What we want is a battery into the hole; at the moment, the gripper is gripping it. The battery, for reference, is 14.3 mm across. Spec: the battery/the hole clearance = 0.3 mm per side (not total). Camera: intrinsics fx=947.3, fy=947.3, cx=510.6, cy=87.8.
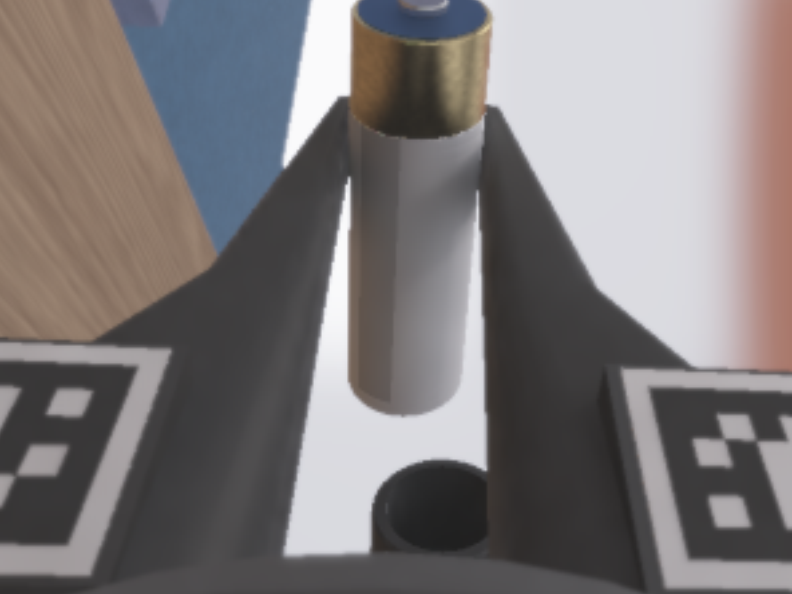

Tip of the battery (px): [405, 374]
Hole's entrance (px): [442, 506]
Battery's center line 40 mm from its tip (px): [418, 96]
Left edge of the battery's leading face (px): [347, 371]
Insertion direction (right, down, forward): [-0.08, 0.94, 0.33]
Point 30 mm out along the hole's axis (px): [456, 307]
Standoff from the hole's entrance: 18.9 mm
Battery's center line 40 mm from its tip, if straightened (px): [420, 71]
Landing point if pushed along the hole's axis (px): [399, 494]
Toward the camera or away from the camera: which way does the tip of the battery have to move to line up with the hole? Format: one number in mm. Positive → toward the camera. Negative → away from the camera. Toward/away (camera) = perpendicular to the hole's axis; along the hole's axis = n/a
1.9
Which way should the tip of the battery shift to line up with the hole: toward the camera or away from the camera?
Toward
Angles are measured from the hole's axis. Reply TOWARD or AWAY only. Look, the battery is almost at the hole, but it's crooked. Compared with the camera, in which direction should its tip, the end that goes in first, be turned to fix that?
TOWARD
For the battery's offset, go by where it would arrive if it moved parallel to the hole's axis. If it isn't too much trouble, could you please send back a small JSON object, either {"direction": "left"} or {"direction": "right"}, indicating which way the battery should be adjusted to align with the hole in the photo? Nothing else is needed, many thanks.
{"direction": "right"}
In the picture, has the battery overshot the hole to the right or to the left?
It has overshot to the left.
